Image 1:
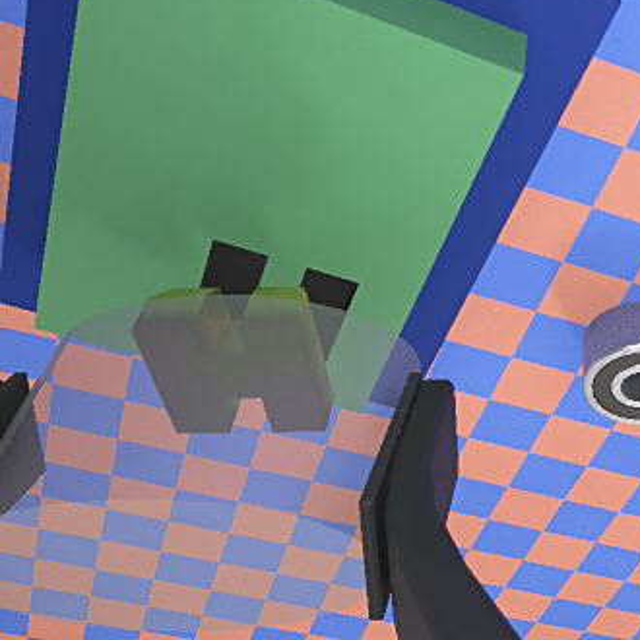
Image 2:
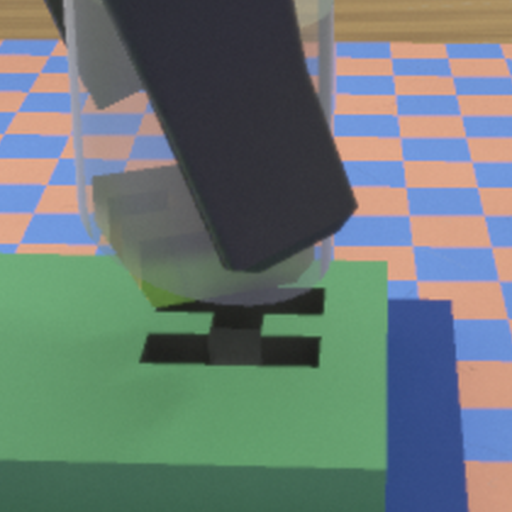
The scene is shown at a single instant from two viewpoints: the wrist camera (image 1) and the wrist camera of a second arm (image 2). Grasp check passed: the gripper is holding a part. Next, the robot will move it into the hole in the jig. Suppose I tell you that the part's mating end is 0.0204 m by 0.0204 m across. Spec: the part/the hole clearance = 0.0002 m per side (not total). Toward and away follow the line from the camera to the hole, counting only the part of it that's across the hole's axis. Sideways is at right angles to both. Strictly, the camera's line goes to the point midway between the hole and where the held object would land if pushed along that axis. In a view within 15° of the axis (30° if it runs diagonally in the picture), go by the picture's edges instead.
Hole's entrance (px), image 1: (271, 309)
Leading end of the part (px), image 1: (253, 332)
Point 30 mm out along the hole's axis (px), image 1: (206, 485)
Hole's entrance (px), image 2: (236, 323)
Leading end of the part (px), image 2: (202, 265)
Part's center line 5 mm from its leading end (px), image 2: (200, 227)
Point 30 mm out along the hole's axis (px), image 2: (231, 89)
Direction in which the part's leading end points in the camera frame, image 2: [-0.01, 0.91, 0.41]
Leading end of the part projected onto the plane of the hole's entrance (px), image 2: (204, 327)
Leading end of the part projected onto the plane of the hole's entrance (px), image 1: (269, 289)
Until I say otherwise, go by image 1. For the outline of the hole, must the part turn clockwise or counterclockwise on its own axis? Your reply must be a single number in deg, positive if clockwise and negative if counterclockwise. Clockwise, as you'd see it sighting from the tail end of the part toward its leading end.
25
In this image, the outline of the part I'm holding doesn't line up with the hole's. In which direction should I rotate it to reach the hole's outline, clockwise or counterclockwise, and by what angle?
Clockwise, 25°.
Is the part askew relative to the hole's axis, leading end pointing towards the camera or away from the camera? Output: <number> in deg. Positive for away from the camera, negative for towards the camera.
0
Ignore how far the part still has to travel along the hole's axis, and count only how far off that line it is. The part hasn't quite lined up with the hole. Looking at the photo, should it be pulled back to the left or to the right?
It should be pulled back to the right.
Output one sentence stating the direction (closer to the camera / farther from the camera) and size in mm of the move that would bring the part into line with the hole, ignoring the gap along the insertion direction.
Move it 3.9 mm farther from the camera.
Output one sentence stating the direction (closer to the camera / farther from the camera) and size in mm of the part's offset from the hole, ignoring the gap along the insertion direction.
The part is 3.9 mm closer to the camera.
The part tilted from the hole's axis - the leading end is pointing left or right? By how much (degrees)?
0 degrees
